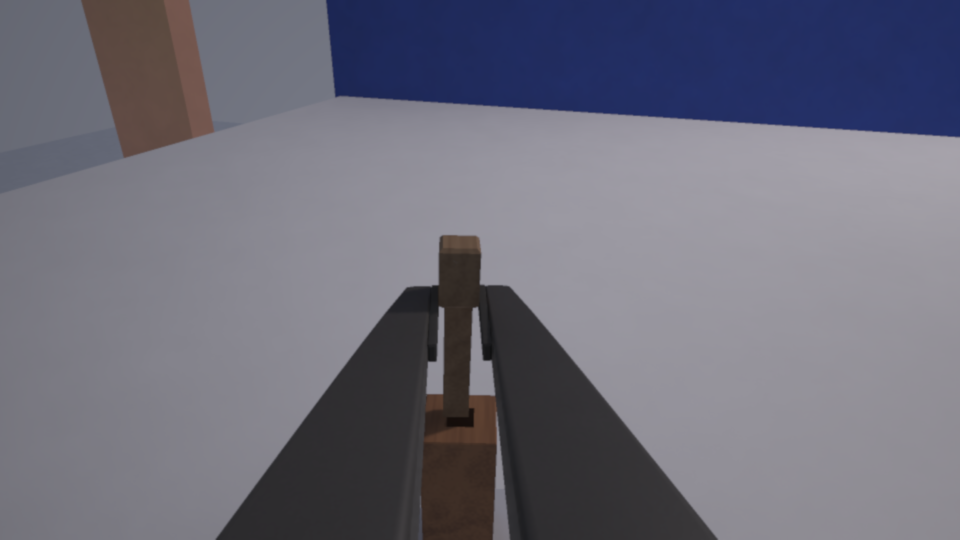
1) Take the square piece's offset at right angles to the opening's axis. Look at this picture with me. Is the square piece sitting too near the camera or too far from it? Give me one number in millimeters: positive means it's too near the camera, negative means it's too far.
-0.9 mm
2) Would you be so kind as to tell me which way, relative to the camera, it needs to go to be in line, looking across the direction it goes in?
Toward the camera
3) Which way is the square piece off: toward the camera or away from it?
Away from the camera, 0.9 mm.
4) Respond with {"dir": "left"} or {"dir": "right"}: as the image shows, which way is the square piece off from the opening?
{"dir": "left"}
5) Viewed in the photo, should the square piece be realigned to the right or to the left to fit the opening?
Right
